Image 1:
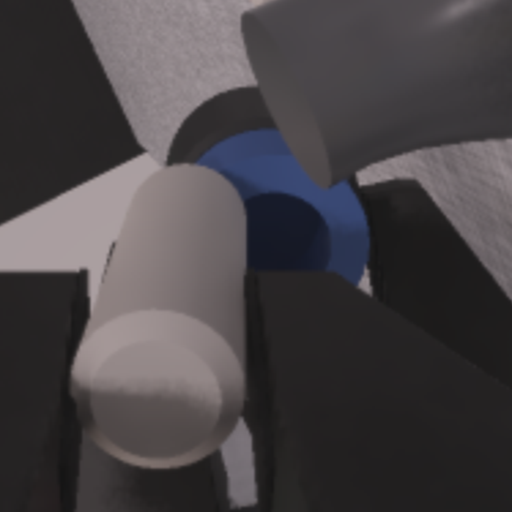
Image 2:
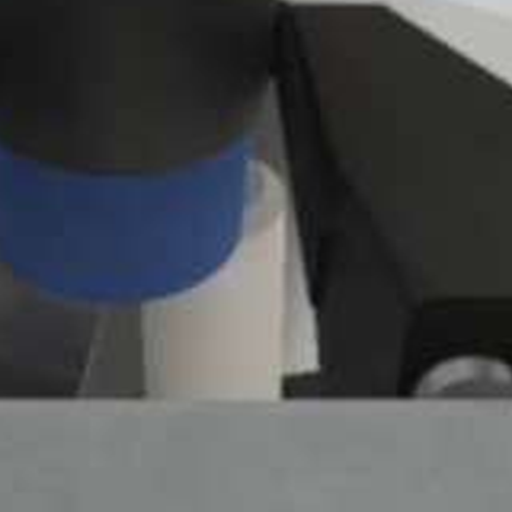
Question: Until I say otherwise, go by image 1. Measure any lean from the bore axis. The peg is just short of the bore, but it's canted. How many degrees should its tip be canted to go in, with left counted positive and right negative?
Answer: +4°
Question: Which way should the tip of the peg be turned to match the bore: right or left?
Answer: Left
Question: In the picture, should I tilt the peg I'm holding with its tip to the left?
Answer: Yes
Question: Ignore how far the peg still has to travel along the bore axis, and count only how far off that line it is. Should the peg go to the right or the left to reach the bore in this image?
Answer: The right
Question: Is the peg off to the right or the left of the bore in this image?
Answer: The left
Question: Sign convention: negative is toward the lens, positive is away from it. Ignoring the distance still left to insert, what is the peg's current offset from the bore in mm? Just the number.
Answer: -6.4
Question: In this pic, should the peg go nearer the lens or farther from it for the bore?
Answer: Farther
